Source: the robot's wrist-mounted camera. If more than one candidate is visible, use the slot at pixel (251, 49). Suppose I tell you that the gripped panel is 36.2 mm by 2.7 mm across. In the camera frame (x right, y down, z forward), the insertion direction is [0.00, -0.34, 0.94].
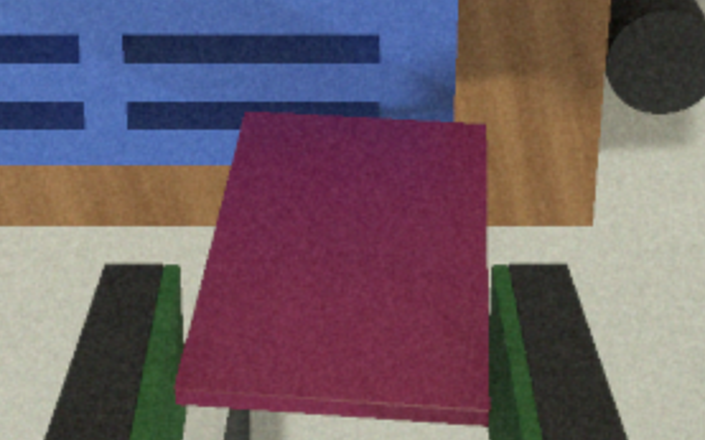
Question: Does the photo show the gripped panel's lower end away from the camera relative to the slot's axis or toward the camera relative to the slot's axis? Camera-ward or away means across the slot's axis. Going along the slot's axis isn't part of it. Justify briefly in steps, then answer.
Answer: Leading end at (364, 124), slot at (251, 49)
Gap along the axis ≈ 2.0 mm
Pushed straight in, it lands at (364, 117)
Its miss has a component of 63.7 px away from the camera
Scale that way ≈ 5.92 px/mm
Offset = 63.7 / 5.92 = 10.8 mm
Final answer: away
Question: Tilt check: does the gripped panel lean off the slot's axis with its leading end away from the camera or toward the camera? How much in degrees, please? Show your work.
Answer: If it were straight, the gripped panel would be seen about 30° from end-on
It's seen about 37° from end-on
Its tail end leans 37 - 30 = 7° away from the camera, so its leading end points toward the camera
Final answer: toward, 7°
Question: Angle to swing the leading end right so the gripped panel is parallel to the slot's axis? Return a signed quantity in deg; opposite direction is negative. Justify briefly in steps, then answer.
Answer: Leading end at (364, 124)
50 mm back along its center line: (333, 382)
If it were straight, that would be at (373, 344)
The difference has a component of 38.2 px left
At about 8.61 px/mm, that's 38.2 / 8.61 = 4.4 mm
Its tail end leans asin(4.4 / 50) = 5° that way, so its leading end points right
Final answer: -5
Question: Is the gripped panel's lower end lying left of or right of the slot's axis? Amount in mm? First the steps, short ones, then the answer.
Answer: Leading end at (364, 124), slot at (251, 49)
Gap along the axis ≈ 2.0 mm
Pushed straight in, it lands at (364, 117)
Its miss has a component of 115.6 px right
Scale that way ≈ 6.66 px/mm
Offset = 115.6 / 6.66 = 17.4 mm
Final answer: right, 17.4 mm
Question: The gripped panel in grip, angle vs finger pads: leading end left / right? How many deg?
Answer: right, 5°
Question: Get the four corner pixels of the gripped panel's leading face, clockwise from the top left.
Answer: (245, 110), (486, 123), (485, 137), (245, 125)
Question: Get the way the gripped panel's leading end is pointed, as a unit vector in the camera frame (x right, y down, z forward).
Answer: [0.09, -0.45, 0.89]
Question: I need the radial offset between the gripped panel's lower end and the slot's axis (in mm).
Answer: 20.4 mm
